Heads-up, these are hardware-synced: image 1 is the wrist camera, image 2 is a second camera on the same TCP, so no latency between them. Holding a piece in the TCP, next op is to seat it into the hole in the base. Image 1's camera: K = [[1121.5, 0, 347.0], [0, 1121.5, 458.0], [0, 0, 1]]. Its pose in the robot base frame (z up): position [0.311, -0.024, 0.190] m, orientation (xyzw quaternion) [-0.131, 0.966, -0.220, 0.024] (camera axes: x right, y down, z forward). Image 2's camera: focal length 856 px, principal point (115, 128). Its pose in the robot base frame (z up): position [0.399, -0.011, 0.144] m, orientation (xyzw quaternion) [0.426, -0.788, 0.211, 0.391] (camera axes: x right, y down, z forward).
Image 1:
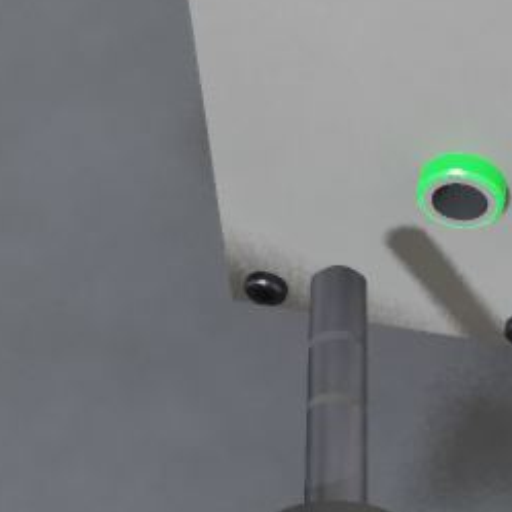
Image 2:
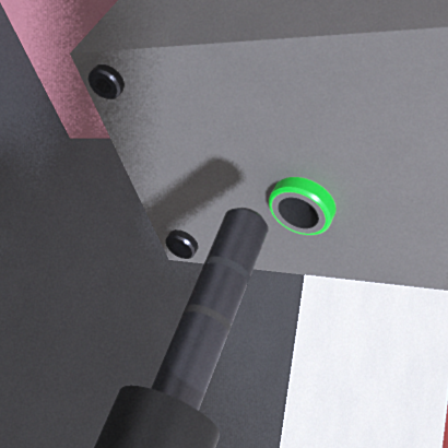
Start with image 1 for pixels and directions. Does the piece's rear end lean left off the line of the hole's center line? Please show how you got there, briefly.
Tip at (338, 276)
20 mm back along its center line: (336, 437)
If it were straight, that would be at (303, 433)
The difference has a component of 33.5 px right
At about 9.61 px/mm, that's 33.5 / 9.61 = 3.5 mm
Its rear end leans asin(3.5 / 20) = 10° that way, so its tip points left
Answer: No
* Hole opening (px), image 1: (459, 202)
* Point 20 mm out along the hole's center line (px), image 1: (434, 346)
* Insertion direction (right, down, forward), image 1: [0.18, -0.89, 0.43]
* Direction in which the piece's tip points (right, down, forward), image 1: [0.01, -0.90, 0.43]
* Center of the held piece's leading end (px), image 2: (248, 217)
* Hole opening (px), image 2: (298, 213)
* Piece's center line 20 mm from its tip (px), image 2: (198, 341)
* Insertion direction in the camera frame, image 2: [0.48, -0.62, 0.63]
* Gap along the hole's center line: 13.7 mm
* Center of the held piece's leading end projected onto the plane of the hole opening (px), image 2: (283, 155)
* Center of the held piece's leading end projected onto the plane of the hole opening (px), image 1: (360, 181)
